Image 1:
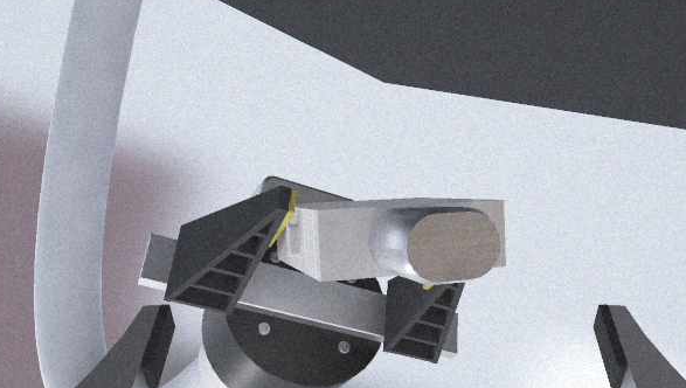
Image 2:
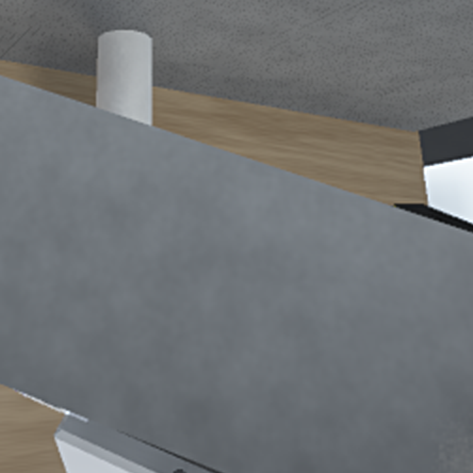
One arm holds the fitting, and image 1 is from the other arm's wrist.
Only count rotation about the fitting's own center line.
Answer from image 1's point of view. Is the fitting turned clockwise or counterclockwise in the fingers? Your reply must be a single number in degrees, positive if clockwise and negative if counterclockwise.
-19
